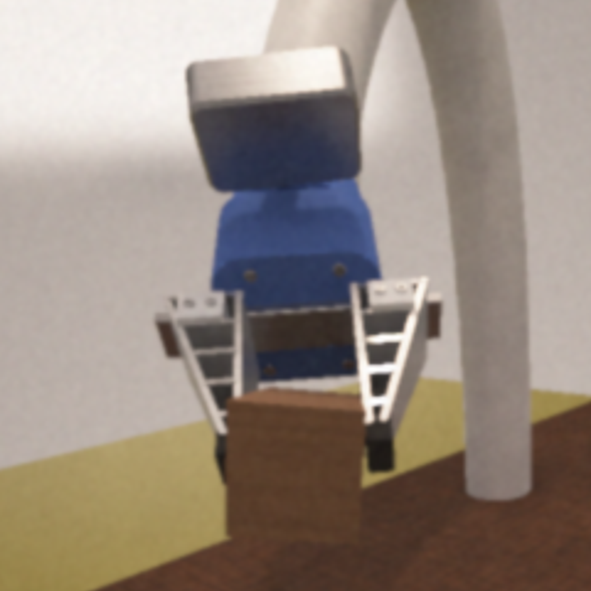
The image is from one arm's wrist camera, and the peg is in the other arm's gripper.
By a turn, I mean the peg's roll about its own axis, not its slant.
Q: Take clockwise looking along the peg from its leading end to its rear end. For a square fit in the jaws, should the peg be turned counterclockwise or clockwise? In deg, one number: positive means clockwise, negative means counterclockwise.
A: -9
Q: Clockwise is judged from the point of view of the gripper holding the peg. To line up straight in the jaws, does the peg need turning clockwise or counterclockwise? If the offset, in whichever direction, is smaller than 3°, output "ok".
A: Clockwise
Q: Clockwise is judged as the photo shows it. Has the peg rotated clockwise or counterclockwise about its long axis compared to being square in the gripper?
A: Clockwise
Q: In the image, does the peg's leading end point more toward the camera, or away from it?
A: Toward
